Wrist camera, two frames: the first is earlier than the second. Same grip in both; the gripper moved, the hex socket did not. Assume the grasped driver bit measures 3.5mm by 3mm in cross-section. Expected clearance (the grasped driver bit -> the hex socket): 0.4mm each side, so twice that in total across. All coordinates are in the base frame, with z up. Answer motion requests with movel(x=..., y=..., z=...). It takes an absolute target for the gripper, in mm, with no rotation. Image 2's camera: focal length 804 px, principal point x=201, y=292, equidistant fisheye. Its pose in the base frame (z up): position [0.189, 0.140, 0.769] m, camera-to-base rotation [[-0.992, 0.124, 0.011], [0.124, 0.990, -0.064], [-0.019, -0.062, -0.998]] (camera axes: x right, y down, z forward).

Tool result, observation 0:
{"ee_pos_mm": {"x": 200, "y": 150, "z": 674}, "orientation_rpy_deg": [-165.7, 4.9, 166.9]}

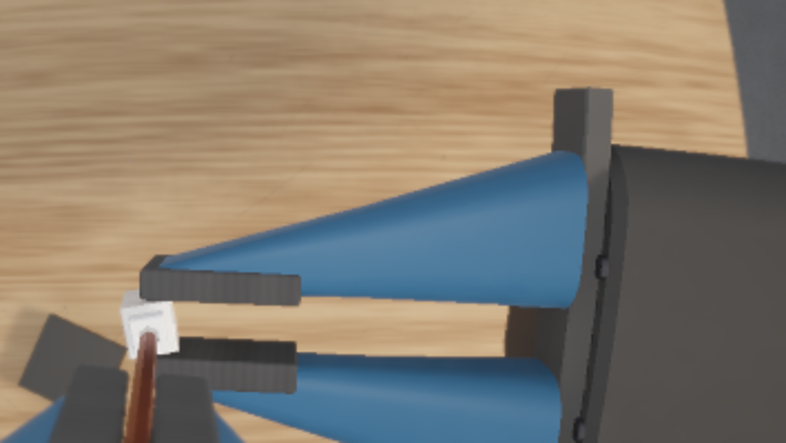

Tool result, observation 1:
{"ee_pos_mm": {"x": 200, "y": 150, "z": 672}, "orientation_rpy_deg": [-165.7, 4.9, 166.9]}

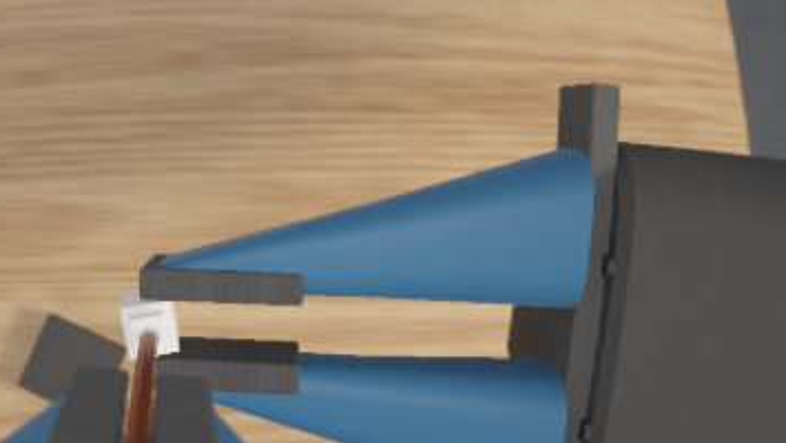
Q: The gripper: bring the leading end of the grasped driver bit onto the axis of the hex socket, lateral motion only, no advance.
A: movel(x=200, y=150, z=672)

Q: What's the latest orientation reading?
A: [-165.7, 4.9, 166.9]
